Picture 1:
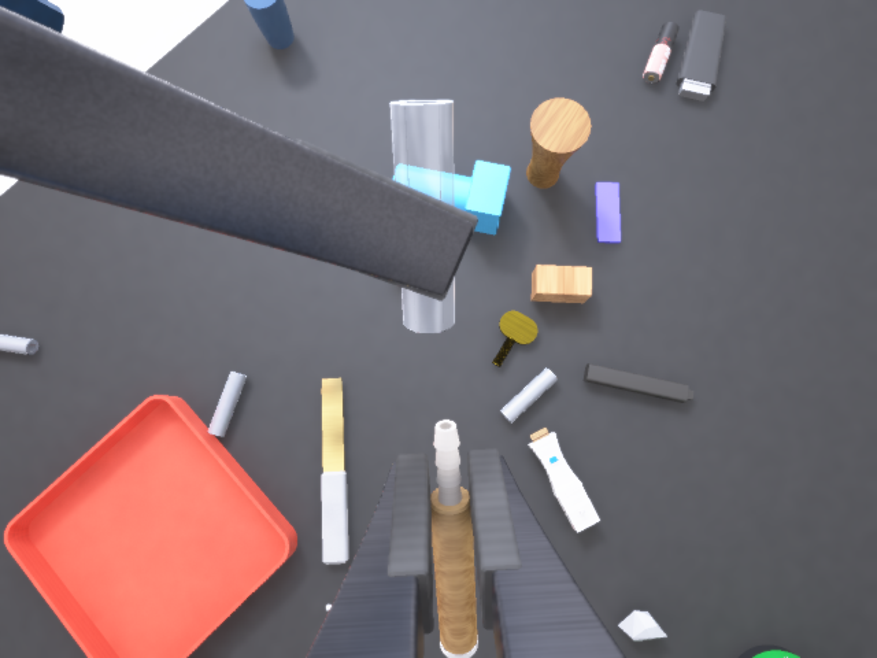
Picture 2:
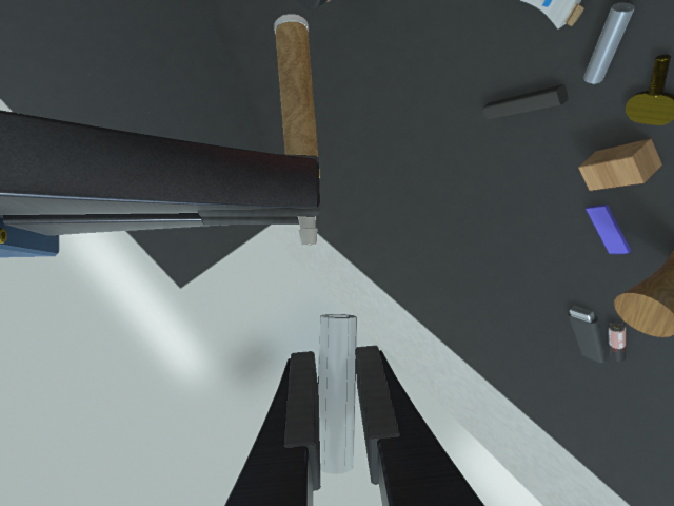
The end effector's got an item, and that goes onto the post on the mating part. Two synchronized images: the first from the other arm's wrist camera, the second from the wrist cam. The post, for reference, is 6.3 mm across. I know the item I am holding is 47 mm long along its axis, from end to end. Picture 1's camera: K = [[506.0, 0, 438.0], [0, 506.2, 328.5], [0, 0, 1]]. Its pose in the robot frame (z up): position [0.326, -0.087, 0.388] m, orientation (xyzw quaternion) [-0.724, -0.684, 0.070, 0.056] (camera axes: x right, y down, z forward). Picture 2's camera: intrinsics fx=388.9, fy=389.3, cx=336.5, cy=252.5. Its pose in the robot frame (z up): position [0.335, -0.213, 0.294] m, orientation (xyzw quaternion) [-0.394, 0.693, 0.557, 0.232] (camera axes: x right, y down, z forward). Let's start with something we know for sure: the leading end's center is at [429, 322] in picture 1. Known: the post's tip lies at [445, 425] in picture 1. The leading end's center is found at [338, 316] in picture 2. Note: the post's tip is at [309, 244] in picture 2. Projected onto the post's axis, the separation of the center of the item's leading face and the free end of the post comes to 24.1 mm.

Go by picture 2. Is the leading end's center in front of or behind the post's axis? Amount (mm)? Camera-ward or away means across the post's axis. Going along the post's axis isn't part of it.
1 mm in front
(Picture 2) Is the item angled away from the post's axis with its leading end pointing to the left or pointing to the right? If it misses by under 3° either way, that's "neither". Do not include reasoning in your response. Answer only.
Right
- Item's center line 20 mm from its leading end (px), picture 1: [426, 240]
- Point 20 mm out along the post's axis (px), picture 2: [314, 305]
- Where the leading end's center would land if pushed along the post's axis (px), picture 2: [332, 242]
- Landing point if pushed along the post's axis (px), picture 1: [435, 410]
